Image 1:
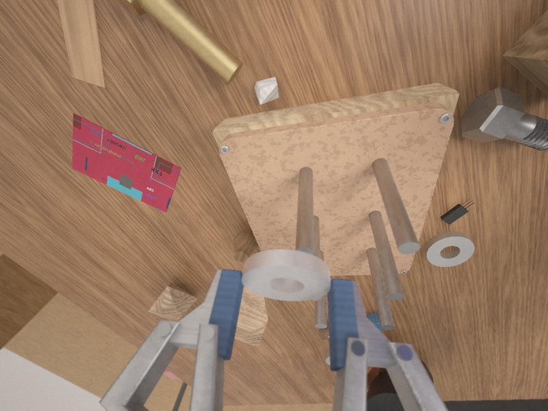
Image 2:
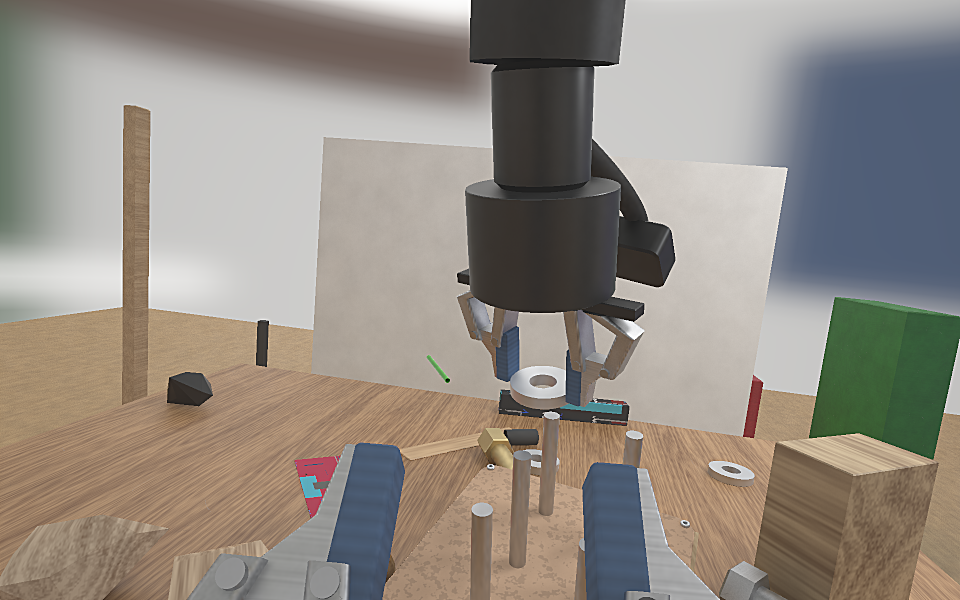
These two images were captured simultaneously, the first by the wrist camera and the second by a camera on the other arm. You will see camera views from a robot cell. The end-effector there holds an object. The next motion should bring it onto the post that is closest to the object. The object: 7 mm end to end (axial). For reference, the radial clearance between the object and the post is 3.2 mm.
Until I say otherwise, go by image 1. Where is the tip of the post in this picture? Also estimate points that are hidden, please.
(304, 252)
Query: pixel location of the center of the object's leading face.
(286, 270)
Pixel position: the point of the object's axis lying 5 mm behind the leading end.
(285, 281)
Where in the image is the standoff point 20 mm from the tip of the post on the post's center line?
(303, 294)
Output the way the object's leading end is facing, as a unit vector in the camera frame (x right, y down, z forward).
[0.08, -0.77, 0.63]
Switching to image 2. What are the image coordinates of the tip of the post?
(551, 415)
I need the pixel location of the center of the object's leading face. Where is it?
(542, 391)
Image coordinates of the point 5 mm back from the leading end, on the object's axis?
(543, 383)
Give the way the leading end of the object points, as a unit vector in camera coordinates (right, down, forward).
[0.04, 0.93, 0.37]
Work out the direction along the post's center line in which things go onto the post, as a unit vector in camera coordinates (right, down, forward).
[-0.02, 0.96, 0.29]
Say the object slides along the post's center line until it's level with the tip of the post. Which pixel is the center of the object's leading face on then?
(541, 409)
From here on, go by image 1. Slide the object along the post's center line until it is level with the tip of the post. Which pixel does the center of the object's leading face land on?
(288, 249)
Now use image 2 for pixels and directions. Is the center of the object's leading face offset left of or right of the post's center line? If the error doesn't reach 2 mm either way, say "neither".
left
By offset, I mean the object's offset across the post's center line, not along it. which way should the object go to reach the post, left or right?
right
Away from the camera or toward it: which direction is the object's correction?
Toward the camera.
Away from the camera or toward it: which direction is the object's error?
Away from the camera.
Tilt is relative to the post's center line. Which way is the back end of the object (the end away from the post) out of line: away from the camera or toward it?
Toward it
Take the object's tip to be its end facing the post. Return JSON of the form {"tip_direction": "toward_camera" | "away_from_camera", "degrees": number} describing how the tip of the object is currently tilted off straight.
{"tip_direction": "away_from_camera", "degrees": 5}
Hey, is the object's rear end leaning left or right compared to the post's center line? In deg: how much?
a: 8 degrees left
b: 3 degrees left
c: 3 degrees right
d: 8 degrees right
b
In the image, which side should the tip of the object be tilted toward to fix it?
Left
